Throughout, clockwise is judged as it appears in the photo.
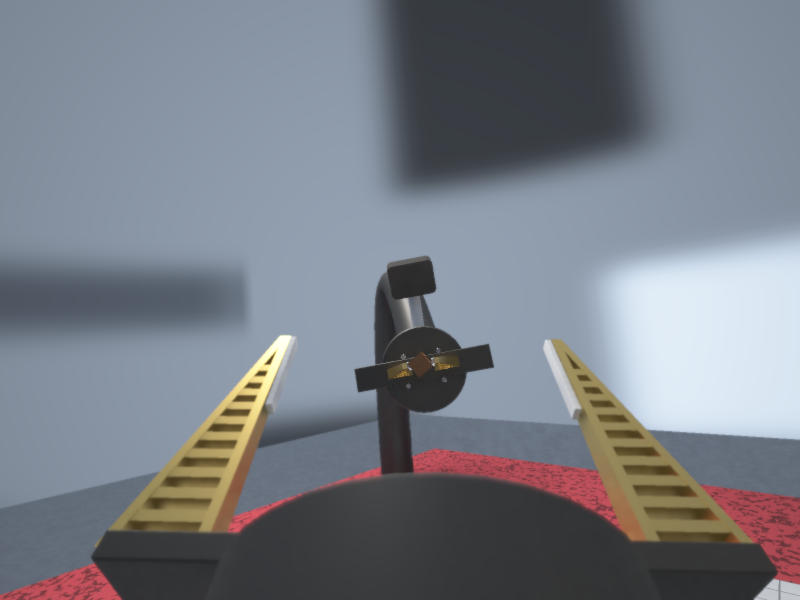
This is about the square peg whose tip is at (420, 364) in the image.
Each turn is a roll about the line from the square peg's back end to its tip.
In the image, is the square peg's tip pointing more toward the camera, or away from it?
toward
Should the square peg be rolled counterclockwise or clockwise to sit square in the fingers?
clockwise
